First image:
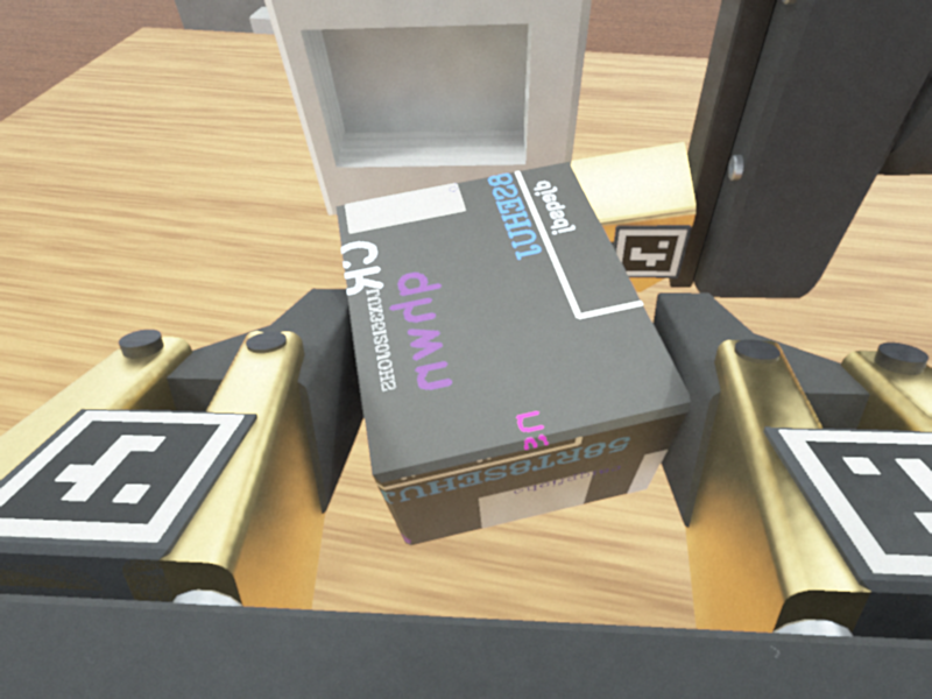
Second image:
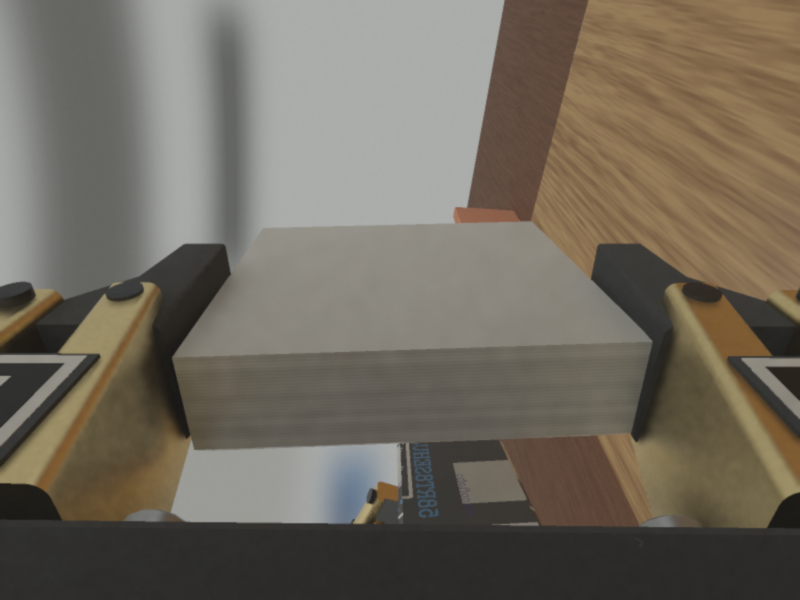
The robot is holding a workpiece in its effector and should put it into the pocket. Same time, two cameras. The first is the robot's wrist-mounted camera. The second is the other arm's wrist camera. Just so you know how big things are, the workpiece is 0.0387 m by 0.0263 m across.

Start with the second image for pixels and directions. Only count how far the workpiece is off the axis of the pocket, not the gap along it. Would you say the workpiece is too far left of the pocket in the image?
No

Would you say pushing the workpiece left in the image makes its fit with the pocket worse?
No

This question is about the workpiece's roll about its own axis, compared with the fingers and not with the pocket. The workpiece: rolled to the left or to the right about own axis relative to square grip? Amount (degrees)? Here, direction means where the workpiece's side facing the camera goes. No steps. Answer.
left, 1 deg
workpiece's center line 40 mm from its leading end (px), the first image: [517, 432]
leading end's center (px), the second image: [459, 480]
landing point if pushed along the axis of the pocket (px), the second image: [465, 363]
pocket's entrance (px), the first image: [423, 103]

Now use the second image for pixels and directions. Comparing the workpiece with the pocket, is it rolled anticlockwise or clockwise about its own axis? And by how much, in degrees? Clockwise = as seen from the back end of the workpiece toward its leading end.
anticlockwise, 1 deg
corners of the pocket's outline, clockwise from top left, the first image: [300, 30], [532, 23], [525, 164], [336, 167]

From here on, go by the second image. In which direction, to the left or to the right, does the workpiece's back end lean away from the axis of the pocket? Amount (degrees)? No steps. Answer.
right, 3 deg

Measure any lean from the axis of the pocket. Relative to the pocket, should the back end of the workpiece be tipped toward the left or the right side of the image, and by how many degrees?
Toward the left side, 3 degrees
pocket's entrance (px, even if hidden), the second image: [414, 343]
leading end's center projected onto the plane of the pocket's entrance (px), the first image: [464, 142]
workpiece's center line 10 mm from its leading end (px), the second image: [460, 522]
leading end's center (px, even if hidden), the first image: [458, 238]
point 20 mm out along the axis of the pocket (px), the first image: [414, 165]

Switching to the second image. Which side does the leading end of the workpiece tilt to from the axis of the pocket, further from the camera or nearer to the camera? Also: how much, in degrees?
further, 14 deg

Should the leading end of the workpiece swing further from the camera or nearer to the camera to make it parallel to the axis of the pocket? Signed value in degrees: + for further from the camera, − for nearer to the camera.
-14

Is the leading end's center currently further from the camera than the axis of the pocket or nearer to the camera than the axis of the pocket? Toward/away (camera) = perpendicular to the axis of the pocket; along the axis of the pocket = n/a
nearer

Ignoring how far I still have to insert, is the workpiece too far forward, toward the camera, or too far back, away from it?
It's too far forward.

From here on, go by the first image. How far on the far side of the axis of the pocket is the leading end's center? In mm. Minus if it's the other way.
7.7
